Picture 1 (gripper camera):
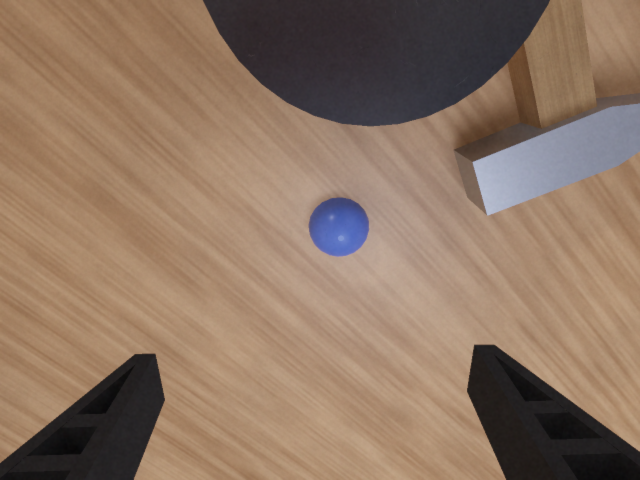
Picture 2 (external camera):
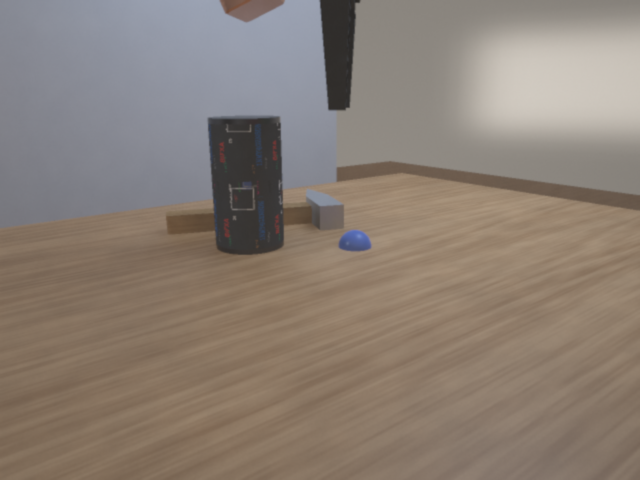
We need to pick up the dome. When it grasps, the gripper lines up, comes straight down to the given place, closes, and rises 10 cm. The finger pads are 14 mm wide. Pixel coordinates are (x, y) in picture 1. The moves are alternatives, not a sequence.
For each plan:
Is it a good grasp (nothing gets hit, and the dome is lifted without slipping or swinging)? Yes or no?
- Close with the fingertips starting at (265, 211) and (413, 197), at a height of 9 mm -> No
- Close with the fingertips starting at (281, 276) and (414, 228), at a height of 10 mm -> No
